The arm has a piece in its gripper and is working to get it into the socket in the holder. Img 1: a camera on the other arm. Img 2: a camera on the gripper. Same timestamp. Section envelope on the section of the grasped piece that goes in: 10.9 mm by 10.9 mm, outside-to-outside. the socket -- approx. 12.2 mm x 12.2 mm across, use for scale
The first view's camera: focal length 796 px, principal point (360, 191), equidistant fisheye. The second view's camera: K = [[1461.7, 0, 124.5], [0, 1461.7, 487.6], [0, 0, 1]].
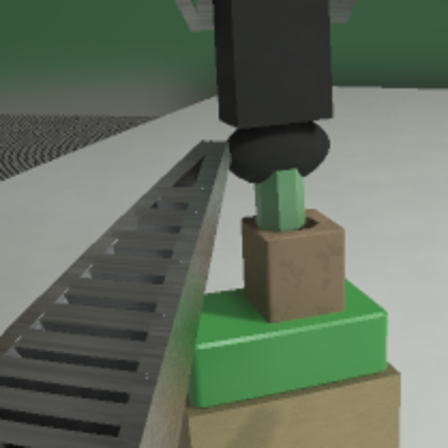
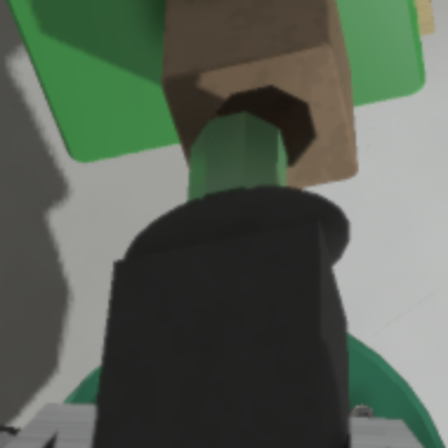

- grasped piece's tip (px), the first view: (281, 225)
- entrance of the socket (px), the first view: (291, 223)
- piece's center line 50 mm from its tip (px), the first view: (270, 14)
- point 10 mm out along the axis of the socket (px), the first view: (290, 183)
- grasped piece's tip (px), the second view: (239, 149)
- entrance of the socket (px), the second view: (262, 130)
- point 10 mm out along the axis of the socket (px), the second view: (263, 184)
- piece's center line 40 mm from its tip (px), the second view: (227, 384)
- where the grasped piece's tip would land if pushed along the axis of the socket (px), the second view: (239, 147)
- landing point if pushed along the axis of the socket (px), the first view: (281, 226)
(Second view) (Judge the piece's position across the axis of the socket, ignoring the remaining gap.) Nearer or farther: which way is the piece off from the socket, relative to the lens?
Farther
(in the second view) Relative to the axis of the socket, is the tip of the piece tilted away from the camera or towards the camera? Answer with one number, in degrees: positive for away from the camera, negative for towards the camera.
1
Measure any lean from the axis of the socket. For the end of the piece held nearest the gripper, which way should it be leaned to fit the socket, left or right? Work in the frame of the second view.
right
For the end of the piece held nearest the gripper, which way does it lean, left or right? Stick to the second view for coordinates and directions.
left
